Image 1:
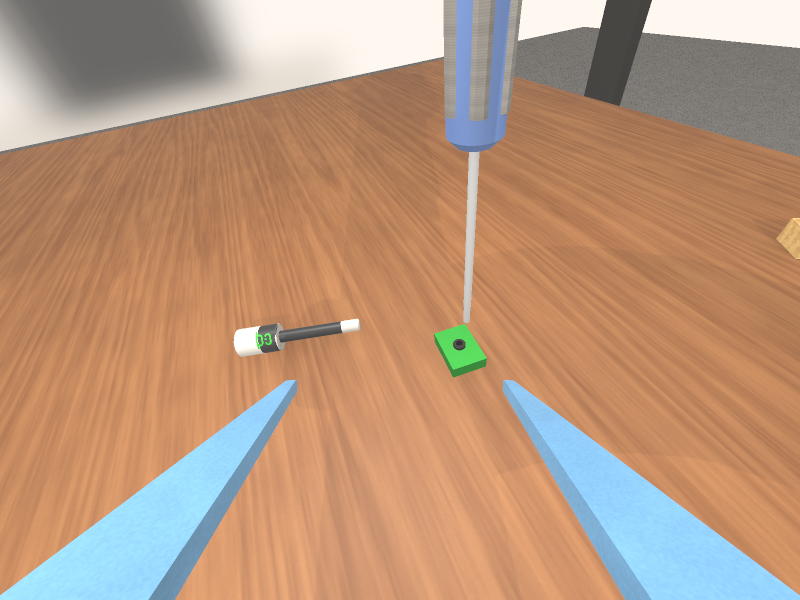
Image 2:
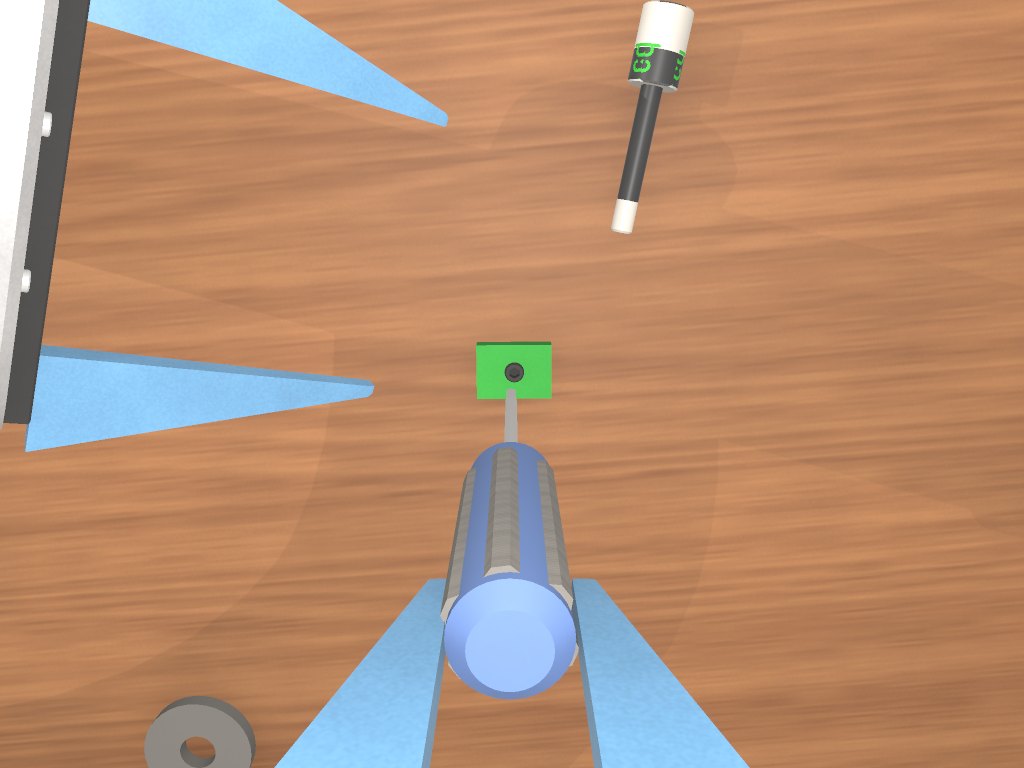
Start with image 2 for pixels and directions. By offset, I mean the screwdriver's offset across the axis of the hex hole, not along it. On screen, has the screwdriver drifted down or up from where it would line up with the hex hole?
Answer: Down
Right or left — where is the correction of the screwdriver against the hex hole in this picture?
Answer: Right
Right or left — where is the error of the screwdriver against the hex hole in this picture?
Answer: Left
